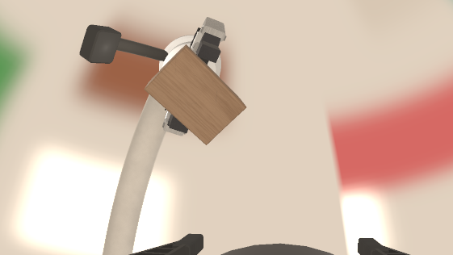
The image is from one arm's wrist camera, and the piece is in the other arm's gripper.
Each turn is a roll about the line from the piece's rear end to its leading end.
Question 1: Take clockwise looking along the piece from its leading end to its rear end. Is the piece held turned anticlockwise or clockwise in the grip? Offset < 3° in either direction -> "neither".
clockwise
